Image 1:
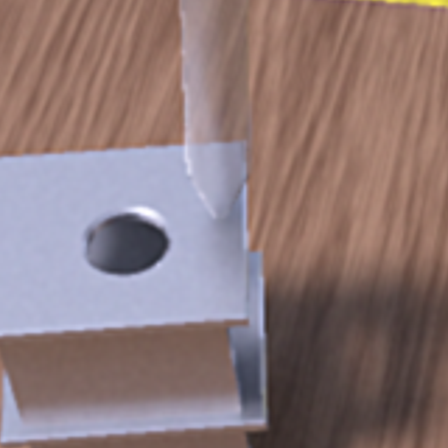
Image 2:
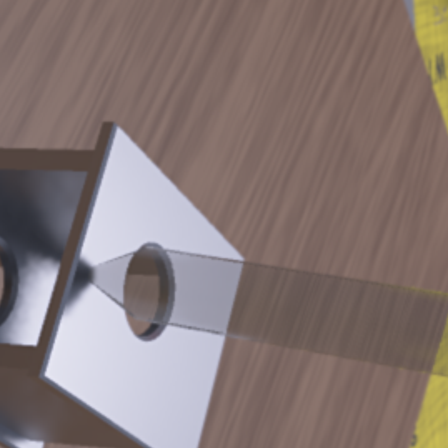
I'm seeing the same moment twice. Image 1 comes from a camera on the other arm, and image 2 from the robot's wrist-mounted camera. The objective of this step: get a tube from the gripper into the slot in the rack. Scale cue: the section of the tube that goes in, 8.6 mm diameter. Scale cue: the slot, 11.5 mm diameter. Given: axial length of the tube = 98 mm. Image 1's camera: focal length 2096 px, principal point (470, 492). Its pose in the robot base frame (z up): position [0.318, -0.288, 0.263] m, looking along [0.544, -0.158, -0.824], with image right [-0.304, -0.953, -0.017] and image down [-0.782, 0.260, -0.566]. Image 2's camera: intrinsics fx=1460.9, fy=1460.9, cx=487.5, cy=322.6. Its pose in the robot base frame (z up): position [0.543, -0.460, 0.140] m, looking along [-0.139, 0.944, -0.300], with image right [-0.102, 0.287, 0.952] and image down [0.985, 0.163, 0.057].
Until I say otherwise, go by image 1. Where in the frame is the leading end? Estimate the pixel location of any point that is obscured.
(220, 213)

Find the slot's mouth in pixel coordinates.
(126, 240)

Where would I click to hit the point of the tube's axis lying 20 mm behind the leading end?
(217, 97)

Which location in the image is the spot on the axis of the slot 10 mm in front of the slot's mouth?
(115, 191)

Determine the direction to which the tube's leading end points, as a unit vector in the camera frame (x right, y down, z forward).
[-0.07, 0.68, 0.73]

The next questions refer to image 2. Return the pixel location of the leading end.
(94, 274)

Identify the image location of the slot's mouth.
(150, 291)

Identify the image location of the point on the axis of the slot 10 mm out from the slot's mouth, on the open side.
(220, 295)

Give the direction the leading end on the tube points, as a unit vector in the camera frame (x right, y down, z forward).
[-0.89, -0.15, 0.43]

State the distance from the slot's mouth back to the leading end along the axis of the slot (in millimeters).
0

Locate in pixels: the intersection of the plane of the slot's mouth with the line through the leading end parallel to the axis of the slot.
(91, 274)

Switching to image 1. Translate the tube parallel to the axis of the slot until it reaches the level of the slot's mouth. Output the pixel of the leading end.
(220, 215)

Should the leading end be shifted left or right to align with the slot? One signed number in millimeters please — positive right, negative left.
-13

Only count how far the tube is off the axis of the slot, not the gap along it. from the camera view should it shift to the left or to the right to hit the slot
to the left

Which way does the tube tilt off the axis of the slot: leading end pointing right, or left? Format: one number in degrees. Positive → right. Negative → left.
-7

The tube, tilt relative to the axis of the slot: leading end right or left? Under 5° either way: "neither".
Left

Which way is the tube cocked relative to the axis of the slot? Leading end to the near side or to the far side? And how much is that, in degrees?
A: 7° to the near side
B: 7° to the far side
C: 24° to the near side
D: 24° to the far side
A

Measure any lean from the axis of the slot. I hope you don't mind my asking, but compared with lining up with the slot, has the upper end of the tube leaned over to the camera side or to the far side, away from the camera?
Far side

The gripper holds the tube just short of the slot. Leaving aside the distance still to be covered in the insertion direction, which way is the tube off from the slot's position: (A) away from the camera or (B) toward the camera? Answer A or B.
A

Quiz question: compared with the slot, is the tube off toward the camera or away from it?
Away from it

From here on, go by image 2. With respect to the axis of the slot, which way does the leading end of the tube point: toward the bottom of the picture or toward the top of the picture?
Up

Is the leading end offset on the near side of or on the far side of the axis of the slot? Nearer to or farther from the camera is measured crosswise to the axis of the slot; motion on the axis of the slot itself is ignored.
Near side

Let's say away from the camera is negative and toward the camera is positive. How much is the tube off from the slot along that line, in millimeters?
+13 mm

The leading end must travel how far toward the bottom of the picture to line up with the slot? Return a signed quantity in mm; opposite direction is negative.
+2

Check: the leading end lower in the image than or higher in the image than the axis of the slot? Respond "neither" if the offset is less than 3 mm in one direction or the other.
neither
